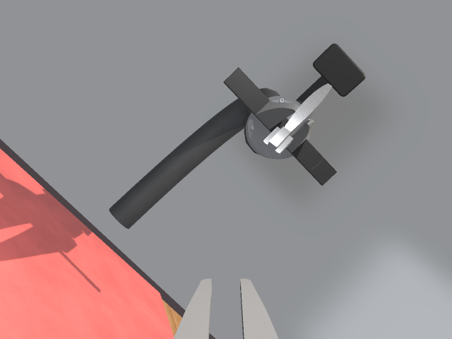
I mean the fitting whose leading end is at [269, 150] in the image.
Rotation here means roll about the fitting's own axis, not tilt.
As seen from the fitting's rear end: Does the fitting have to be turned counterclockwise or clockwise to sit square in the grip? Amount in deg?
counterclockwise, 14.9°
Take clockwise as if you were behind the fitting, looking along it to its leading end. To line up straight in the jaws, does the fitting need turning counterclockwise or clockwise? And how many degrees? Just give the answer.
counterclockwise, 14.9°
